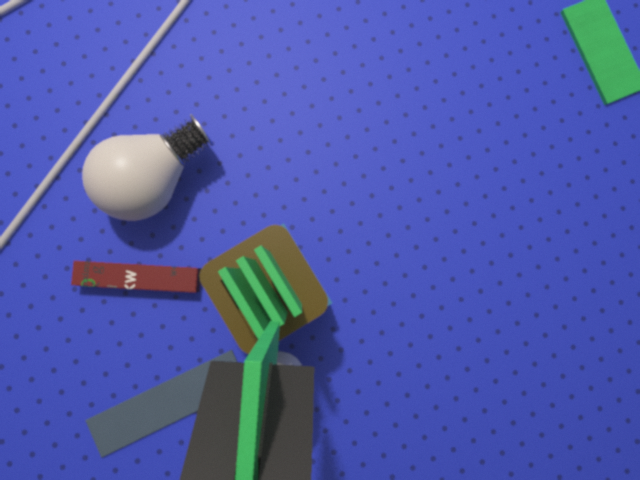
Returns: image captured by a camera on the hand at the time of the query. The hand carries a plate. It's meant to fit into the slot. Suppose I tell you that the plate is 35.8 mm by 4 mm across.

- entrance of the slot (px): (239, 305)
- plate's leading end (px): (272, 363)
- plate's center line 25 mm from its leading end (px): (267, 378)
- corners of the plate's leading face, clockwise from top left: (270, 321), (279, 321), (273, 407), (264, 407)
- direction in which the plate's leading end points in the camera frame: [-0.04, 0.08, 1.00]
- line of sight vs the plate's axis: 12°

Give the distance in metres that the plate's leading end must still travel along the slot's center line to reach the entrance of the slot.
Unclear from nearly end-on: probably 0.0420 to 0.0670 m. A side view would settle it.
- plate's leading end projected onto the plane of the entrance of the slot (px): (279, 341)
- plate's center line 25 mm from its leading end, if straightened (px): (267, 378)

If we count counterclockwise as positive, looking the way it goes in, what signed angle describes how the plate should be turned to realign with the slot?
35°

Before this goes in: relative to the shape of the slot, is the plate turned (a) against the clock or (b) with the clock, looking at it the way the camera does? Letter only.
b

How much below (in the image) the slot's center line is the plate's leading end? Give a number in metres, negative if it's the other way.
0.0200

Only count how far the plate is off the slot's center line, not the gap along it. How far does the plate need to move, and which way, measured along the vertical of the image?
20.0 mm toward the top
